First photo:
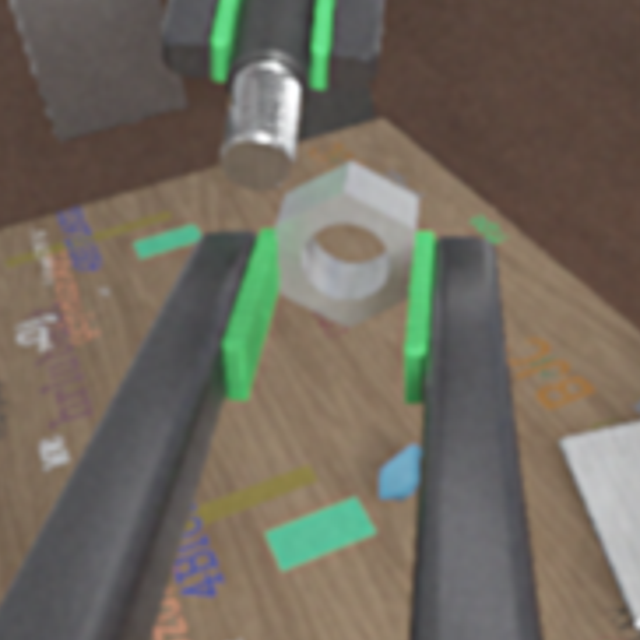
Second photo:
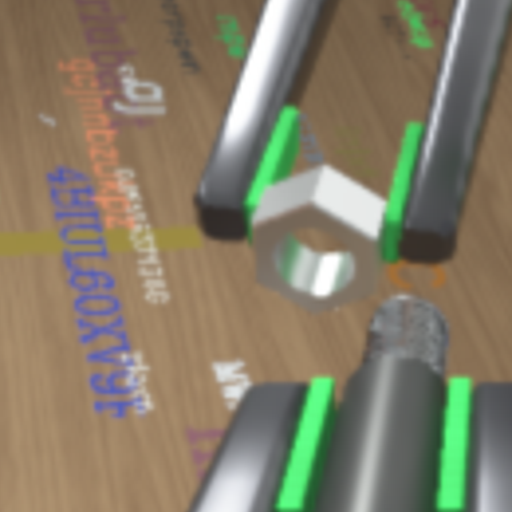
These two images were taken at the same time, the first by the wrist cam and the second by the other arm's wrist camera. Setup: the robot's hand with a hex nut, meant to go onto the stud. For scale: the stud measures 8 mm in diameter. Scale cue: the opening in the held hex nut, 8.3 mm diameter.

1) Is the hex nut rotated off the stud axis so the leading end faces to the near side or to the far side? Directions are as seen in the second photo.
Far side
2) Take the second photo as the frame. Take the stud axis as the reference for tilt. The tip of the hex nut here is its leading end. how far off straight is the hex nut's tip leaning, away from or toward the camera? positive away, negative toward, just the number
+14°
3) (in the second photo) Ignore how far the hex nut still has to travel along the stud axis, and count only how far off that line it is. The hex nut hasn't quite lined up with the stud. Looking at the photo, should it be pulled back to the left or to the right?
It should be pulled back to the right.
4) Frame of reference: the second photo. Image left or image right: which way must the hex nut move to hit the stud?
Image right
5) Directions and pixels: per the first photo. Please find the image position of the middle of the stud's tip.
[256, 165]
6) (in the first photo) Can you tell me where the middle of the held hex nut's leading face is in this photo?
[353, 227]
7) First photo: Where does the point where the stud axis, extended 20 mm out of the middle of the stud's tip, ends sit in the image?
[236, 298]
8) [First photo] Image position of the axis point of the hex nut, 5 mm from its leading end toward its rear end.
[348, 252]
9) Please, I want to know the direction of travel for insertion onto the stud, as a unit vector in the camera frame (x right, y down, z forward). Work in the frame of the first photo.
[-0.03, -0.68, 0.73]
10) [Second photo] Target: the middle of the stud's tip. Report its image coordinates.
[409, 331]
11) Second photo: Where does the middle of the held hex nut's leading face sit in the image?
[314, 262]
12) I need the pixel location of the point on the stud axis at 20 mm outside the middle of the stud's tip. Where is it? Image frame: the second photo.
[422, 249]
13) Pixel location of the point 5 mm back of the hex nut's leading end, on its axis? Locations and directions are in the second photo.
[322, 233]
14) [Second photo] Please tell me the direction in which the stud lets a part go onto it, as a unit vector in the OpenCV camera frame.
[0.00, 0.51, -0.86]
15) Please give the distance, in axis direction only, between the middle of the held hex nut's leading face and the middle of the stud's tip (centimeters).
1.15
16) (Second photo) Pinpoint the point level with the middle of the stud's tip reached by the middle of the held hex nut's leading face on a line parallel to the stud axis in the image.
[297, 310]
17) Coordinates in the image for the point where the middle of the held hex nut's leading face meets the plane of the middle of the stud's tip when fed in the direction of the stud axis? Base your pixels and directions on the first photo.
[356, 155]
